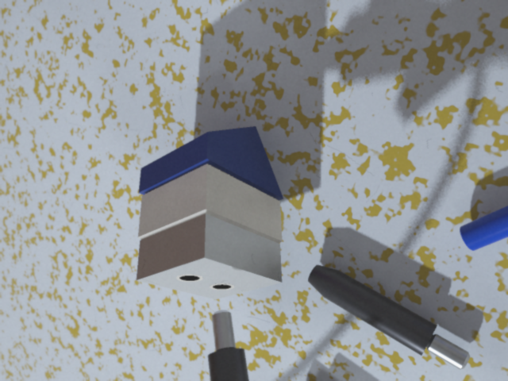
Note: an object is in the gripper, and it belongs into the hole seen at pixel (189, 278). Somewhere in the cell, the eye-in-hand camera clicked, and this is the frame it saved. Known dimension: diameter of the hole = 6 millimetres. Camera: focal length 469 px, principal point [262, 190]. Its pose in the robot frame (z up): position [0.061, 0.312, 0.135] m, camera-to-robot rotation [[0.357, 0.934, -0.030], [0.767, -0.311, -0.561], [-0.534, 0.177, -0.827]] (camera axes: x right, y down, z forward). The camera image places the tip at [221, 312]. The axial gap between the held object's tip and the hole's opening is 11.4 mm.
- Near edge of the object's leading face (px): [221, 310]
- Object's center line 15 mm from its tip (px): [228, 368]
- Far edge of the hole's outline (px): [189, 280]
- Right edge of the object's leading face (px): [227, 311]
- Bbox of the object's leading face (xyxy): [214, 309, 227, 314]
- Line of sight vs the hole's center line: 74°
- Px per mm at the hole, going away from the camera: 1.0
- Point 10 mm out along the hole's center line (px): [188, 312]
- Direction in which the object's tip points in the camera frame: [-0.17, -0.85, 0.49]
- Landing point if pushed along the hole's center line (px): [221, 272]
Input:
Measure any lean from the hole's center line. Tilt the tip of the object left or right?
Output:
Right
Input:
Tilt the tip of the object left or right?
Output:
Right
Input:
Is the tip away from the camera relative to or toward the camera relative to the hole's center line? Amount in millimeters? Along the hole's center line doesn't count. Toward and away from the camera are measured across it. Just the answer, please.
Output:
Toward, 6.1 mm
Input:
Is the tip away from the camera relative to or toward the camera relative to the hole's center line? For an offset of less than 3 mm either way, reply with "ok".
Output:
Toward
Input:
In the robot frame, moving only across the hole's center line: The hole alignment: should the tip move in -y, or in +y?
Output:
-y
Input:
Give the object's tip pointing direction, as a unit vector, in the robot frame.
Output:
[-0.87, -0.14, -0.47]
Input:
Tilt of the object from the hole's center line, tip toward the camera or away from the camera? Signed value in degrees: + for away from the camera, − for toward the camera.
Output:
4
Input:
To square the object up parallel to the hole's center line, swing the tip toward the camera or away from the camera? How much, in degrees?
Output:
Toward, 4°
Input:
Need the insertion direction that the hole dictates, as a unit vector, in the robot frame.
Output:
[-0.86, 0.00, -0.52]
